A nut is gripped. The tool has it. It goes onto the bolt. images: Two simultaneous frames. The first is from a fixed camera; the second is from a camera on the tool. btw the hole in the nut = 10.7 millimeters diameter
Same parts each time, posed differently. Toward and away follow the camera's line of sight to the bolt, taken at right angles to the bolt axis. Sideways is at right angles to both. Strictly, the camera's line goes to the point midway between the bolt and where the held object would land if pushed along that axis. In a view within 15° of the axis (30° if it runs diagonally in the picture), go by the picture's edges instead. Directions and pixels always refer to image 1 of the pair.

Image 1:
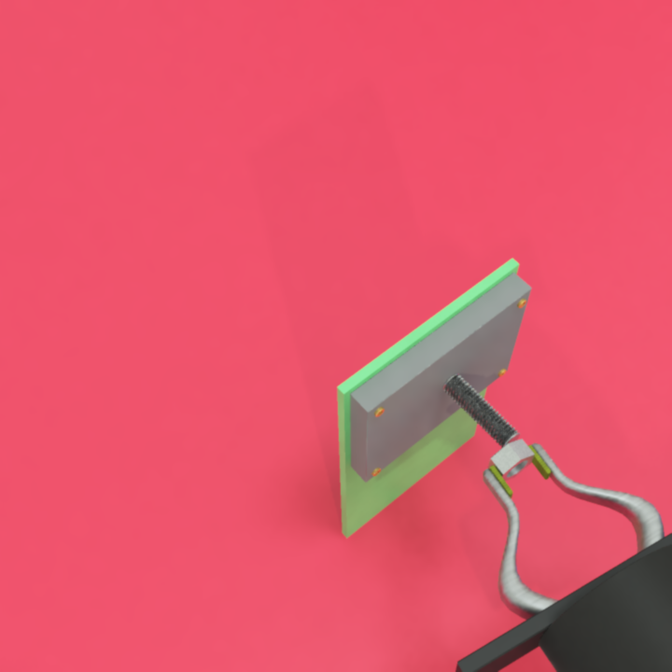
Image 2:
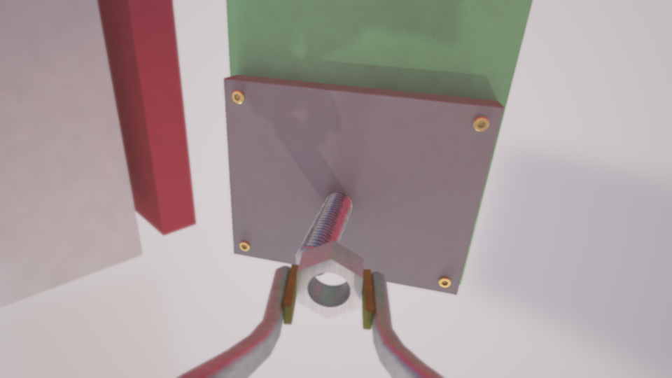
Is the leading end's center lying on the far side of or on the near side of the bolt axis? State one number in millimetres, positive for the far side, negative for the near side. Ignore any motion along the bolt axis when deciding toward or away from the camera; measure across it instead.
-2.4

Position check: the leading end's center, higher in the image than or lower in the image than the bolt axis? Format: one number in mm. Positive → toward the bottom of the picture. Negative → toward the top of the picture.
5.5

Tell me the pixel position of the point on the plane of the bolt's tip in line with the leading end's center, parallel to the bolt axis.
(501,450)

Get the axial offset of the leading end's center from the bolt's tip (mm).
1.4 mm

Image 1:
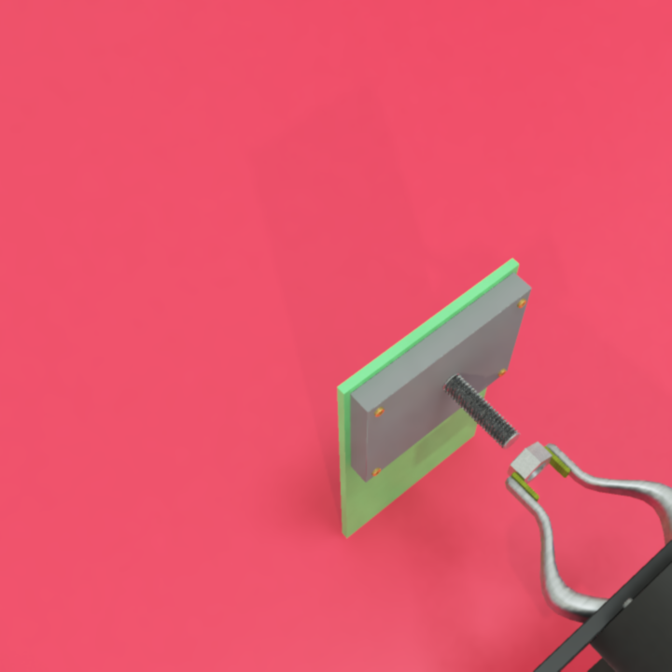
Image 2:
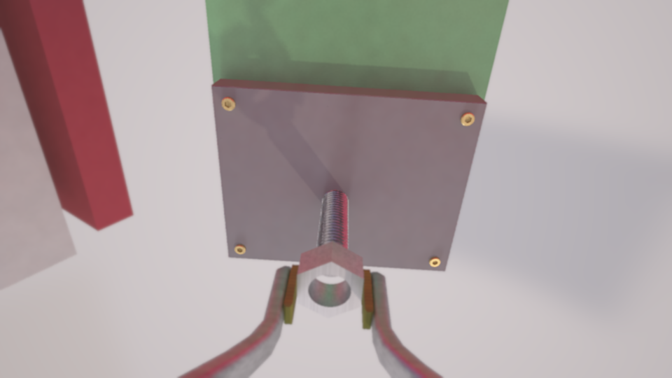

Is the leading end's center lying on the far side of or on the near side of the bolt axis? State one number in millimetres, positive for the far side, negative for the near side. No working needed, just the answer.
3.9

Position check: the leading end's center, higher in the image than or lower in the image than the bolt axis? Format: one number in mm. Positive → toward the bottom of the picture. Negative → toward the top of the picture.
1.7

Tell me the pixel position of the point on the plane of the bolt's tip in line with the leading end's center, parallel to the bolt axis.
(510,445)

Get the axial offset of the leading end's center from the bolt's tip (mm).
6.5 mm

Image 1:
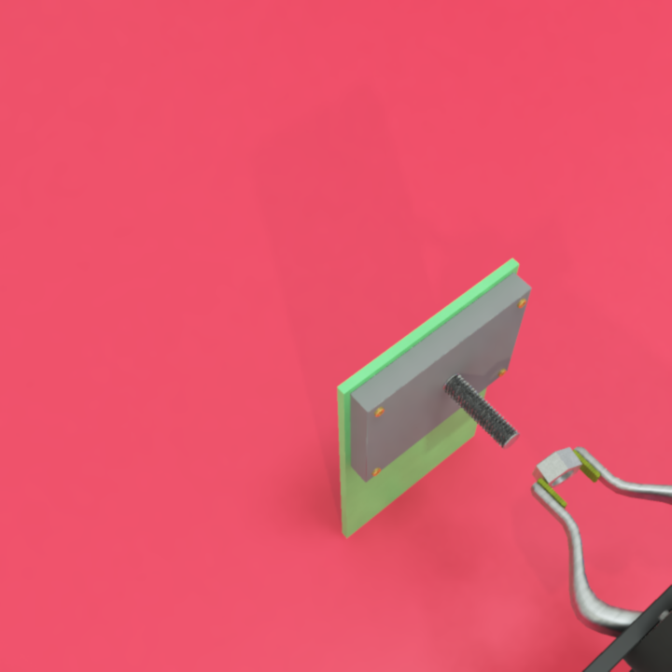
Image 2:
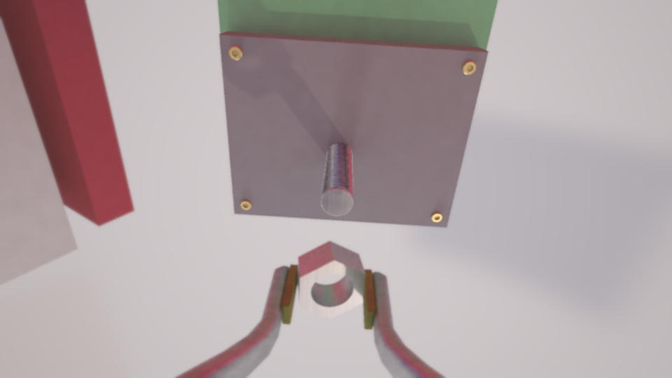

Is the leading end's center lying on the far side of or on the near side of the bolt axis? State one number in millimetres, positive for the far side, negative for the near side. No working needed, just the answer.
-8.8

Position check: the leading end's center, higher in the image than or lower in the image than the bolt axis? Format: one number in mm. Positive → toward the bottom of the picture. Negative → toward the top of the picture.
-5.4

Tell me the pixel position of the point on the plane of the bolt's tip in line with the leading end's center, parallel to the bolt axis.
(518,429)

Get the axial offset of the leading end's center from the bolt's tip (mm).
17.6 mm

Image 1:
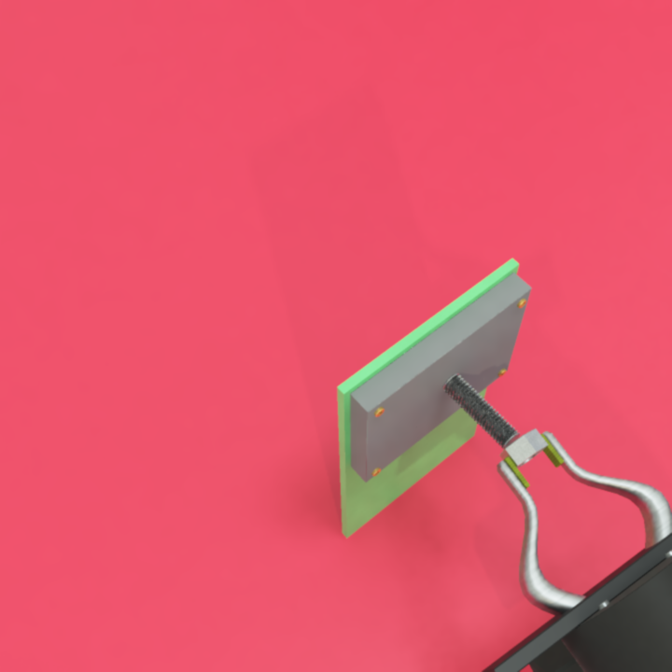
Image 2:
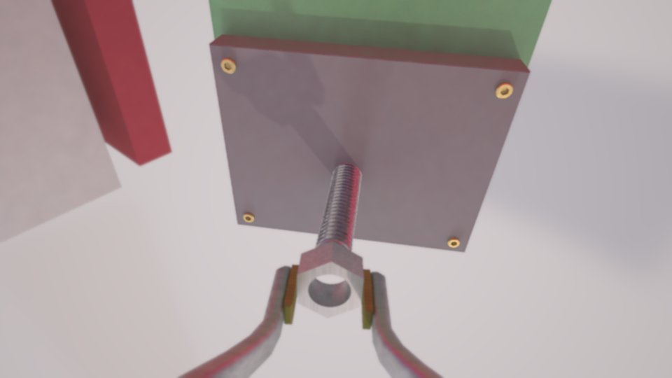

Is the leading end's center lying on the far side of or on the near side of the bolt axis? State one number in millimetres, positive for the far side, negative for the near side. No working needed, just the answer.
-3.2

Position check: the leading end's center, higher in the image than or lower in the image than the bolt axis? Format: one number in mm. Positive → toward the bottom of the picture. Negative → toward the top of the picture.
-1.5

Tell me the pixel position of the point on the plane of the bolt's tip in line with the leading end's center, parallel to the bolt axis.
(513,437)

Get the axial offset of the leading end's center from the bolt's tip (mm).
2.1 mm

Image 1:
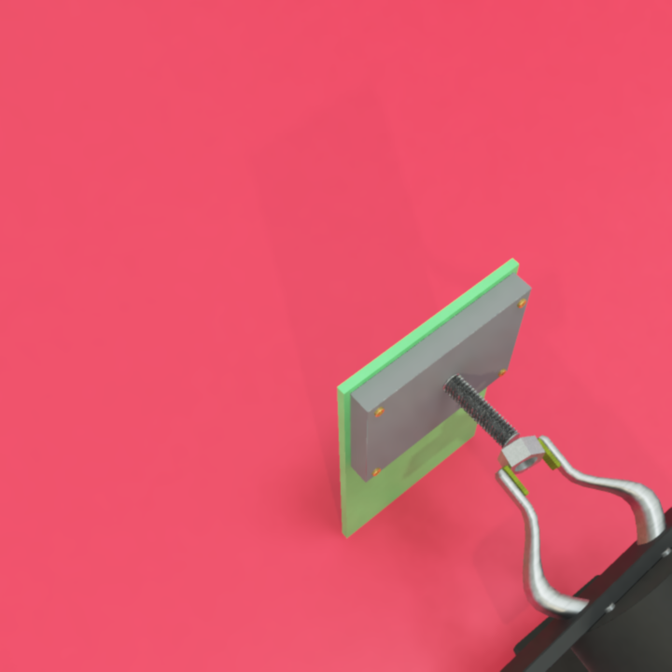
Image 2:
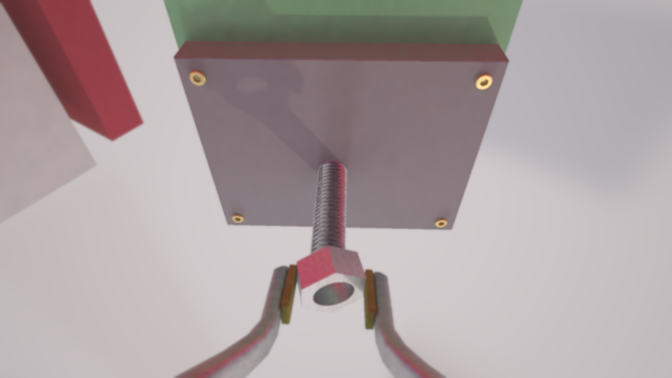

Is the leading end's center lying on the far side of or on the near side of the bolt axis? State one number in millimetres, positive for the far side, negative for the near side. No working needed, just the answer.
1.3

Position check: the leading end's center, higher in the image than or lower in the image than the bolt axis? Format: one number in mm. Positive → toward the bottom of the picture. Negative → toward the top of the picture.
0.5

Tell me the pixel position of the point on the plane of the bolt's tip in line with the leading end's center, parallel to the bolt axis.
(511,443)

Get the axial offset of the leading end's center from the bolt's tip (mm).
2.2 mm
